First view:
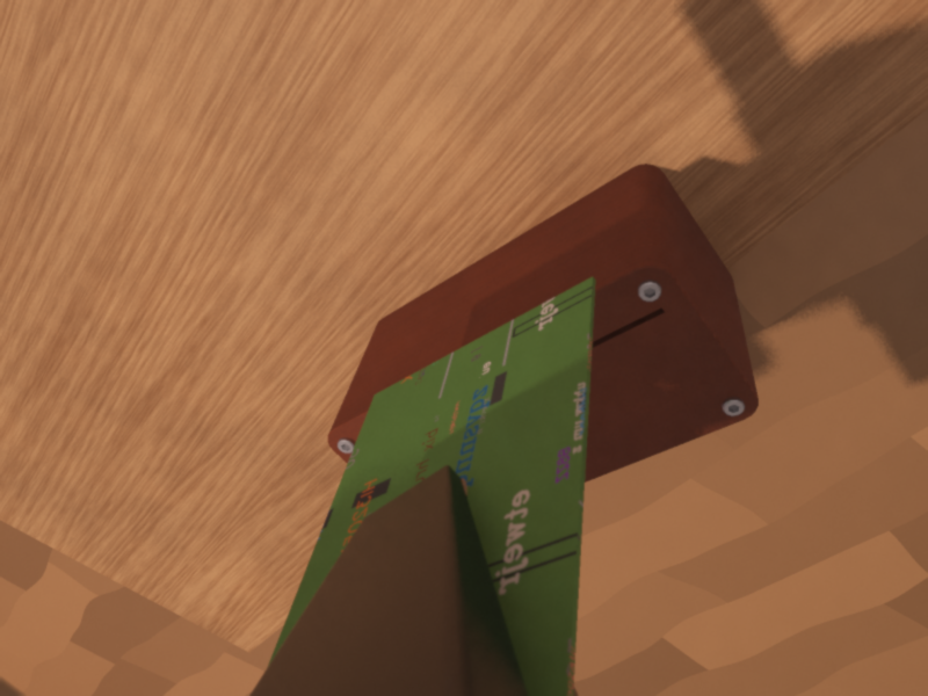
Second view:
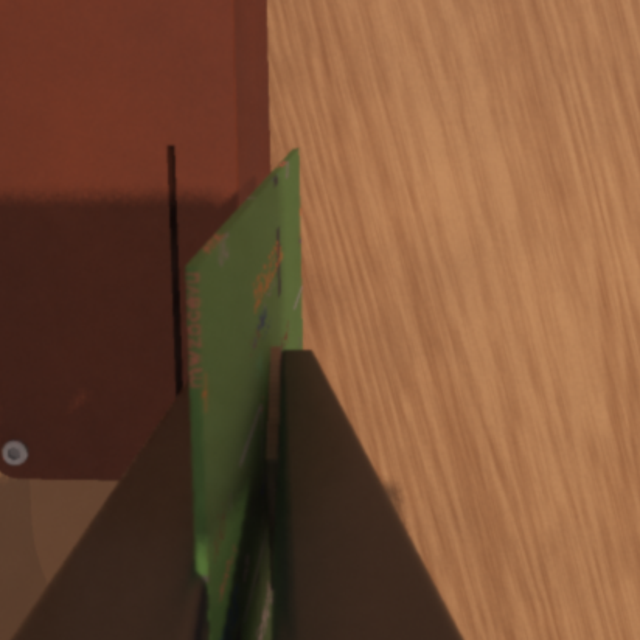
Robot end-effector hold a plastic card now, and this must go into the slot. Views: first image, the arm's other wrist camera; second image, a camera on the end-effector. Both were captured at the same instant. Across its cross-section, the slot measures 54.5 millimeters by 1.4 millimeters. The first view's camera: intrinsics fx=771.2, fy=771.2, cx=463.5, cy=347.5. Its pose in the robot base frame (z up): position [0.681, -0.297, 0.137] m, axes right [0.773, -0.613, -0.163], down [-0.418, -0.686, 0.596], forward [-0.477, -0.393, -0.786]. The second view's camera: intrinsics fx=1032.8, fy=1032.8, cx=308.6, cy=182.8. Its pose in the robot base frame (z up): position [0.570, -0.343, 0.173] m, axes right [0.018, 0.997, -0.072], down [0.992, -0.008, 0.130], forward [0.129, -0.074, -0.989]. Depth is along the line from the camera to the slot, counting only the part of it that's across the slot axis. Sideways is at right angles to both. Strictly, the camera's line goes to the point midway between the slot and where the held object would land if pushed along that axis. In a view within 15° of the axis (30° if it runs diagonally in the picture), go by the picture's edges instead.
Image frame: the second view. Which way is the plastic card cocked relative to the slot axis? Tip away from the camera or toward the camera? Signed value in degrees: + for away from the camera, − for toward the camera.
0

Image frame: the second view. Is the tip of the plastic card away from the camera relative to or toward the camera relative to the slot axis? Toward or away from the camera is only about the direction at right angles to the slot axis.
toward

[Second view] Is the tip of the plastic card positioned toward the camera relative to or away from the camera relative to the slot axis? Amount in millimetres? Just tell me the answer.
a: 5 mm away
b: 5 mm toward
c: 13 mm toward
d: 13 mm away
c

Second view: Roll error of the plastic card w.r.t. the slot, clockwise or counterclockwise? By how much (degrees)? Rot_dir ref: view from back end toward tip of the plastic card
0 degrees

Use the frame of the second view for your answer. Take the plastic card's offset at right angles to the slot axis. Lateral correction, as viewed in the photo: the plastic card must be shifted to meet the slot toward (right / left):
Left

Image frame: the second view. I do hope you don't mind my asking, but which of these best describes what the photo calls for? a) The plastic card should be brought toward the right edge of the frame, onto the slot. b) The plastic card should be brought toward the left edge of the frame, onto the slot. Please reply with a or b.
b
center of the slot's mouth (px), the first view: (554, 363)
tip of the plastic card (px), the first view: (475, 341)
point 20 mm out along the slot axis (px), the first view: (547, 423)
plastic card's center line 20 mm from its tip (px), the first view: (458, 409)
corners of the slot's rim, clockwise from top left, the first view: (461, 406), (657, 309), (661, 314), (465, 410)
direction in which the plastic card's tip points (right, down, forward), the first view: [0.16, -0.60, 0.79]
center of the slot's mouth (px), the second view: (176, 301)
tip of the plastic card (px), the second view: (299, 321)
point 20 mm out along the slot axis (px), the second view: (150, 332)
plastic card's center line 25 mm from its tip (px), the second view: (284, 371)
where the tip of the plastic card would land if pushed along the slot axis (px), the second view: (308, 294)
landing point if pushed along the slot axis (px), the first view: (488, 292)

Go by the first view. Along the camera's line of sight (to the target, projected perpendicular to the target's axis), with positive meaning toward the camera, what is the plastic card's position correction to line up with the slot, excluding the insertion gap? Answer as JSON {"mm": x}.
{"mm": -16}

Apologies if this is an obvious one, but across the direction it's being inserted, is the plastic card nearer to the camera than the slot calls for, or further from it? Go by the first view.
nearer
